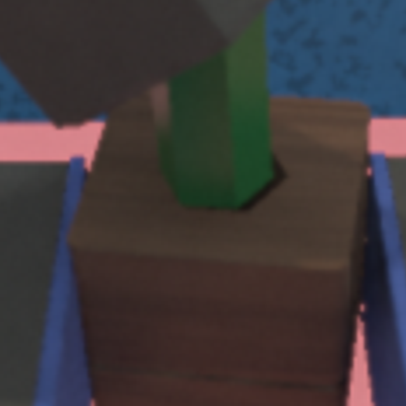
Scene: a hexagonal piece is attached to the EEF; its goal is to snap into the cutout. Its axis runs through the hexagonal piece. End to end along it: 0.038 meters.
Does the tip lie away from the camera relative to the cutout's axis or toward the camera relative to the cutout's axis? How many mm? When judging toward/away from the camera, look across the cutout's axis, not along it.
toward, 1.7 mm

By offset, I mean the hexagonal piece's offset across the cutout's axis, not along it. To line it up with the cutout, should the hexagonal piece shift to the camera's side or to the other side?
the other side

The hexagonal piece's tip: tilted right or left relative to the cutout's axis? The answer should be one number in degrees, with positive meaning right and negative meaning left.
+1

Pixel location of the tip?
(216, 177)

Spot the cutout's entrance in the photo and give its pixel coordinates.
(224, 172)

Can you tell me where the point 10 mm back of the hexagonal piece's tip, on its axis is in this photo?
(209, 89)

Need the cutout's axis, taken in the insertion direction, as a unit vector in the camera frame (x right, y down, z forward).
[0.04, 0.69, 0.72]

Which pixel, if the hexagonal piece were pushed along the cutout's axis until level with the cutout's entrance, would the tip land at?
(216, 184)
